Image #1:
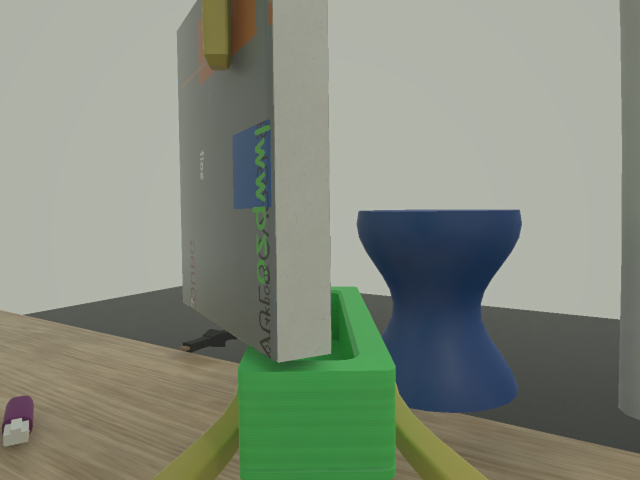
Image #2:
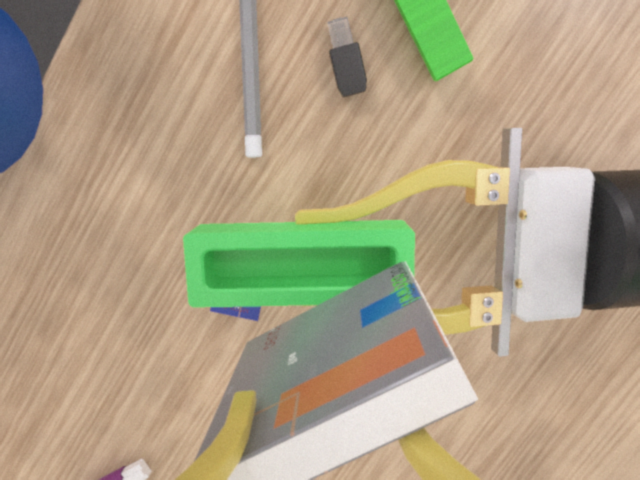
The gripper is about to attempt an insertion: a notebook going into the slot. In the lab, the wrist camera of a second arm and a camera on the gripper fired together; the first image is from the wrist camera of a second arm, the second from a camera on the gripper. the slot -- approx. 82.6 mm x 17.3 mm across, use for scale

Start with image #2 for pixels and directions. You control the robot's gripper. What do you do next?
Turn the notebook 28° clockwise, as seen from its back end. Move the notebook 14 mm left and 20 mm to the near side. Then push it straight in.

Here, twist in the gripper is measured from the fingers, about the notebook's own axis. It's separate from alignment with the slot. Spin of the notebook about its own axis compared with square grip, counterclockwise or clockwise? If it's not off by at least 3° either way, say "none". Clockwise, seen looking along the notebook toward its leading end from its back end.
counterclockwise
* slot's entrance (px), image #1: (316, 315)
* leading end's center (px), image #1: (240, 322)
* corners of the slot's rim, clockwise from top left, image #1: (293, 290), (338, 290), (356, 358), (277, 359)
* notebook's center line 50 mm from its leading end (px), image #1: (237, 139)
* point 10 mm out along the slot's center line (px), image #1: (315, 282)
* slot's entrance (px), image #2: (299, 269)
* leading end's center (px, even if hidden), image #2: (330, 315)
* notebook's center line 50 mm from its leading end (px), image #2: (327, 370)
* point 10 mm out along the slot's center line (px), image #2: (298, 275)
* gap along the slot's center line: 1 mm
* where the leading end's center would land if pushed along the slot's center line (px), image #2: (330, 314)
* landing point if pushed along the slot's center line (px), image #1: (240, 326)

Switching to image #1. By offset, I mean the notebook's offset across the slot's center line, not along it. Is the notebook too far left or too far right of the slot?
left

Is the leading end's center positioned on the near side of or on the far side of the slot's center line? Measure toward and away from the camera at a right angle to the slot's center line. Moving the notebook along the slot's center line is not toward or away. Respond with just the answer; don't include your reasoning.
near side

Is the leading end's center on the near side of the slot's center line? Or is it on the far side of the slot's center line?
near side
